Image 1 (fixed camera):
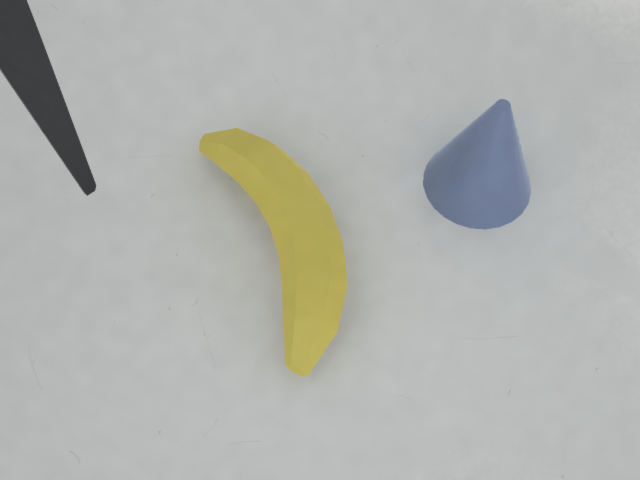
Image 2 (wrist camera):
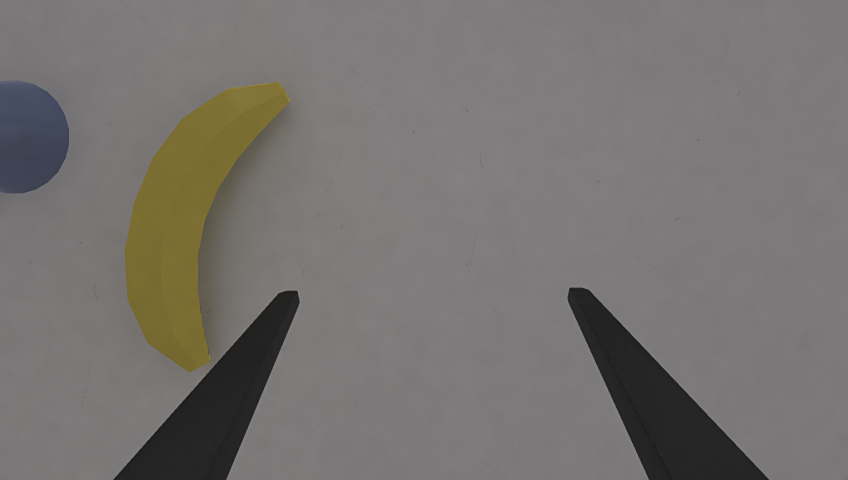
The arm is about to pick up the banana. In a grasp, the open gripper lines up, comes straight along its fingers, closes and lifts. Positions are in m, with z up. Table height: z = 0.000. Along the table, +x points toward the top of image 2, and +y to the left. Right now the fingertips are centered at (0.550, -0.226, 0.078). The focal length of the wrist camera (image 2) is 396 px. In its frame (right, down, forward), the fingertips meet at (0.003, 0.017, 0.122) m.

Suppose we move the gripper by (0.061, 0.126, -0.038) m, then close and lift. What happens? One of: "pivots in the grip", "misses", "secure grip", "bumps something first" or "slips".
misses

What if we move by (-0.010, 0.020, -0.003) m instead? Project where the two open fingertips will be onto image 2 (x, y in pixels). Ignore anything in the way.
(240, 326) and (502, 323)

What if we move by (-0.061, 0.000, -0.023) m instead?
(319, 451) and (546, 450)

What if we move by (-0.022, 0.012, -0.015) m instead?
(280, 353) and (518, 351)

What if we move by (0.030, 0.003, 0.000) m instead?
(288, 198) and (557, 193)
